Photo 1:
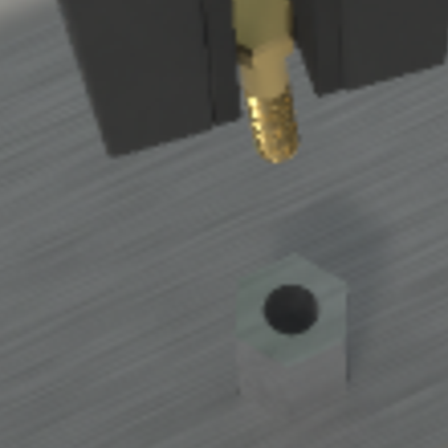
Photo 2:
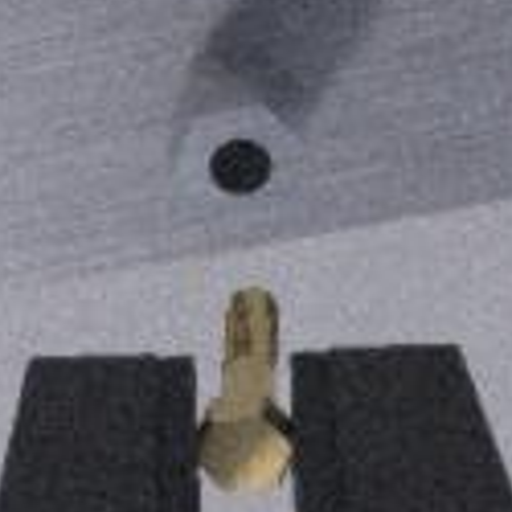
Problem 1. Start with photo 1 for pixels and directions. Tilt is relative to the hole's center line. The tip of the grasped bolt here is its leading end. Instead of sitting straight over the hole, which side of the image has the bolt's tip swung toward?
Right
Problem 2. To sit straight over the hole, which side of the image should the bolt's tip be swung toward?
Left
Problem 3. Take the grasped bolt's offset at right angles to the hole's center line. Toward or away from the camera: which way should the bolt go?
Toward the camera
